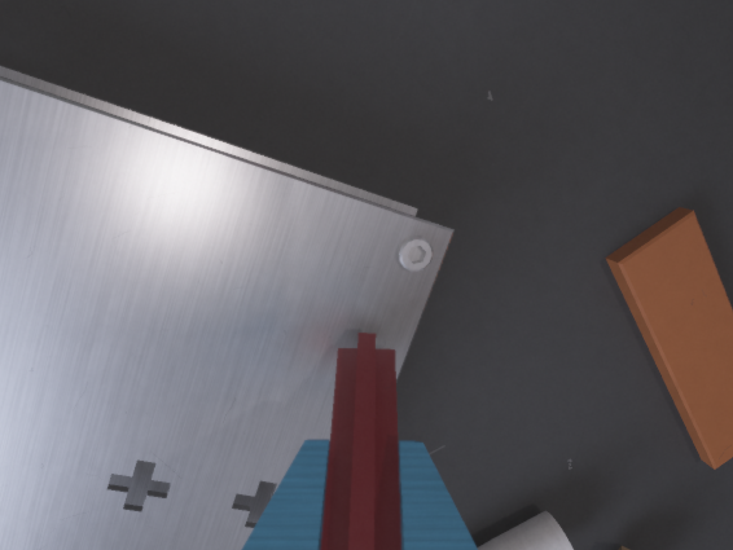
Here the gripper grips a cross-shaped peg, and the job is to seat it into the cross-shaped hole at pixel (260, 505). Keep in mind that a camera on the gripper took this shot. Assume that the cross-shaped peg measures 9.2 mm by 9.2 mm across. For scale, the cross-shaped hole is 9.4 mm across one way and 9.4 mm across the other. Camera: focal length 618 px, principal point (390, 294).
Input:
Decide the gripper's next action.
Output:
Tilt the cross-shaped peg's tail end 15° to the right and 16° toward the viewer, pivoting on its tip. Turn it 20° clockwise, as seen from its tail end. Shift the cross-shaped peg 23 mm to the left and 25 mm away from the viewer. Then guide it straight in.
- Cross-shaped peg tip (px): (366, 355)
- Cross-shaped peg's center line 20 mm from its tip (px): (363, 452)
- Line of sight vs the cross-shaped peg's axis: 41°
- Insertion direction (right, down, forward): [-0.24, -0.29, 0.93]
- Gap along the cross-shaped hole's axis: 4 mm
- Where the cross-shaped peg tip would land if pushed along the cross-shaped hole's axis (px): (361, 345)
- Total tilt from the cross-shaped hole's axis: 22°
